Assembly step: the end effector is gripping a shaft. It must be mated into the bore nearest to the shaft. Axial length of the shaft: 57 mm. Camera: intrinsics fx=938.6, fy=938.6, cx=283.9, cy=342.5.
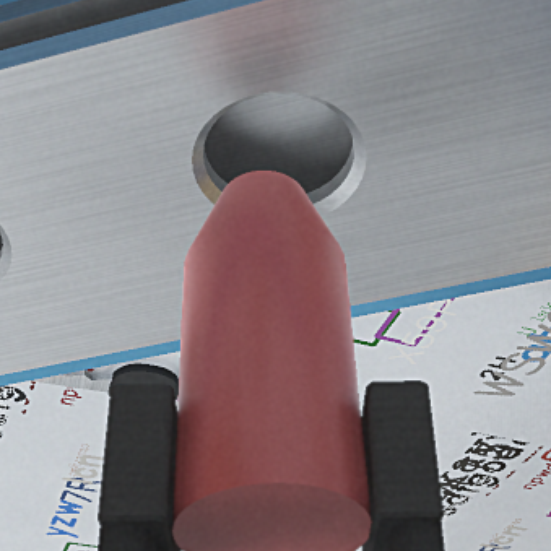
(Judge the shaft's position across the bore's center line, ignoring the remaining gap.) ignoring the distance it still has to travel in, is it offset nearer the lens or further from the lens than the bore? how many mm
nearer the lens, 6.3 mm

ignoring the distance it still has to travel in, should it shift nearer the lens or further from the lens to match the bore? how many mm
further from the lens, 6.3 mm

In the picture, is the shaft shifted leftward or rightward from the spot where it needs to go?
It's shifted leftward.

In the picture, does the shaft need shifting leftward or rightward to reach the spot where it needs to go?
It needs shifting rightward.

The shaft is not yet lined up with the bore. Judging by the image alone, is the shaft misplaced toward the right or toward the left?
Toward the left
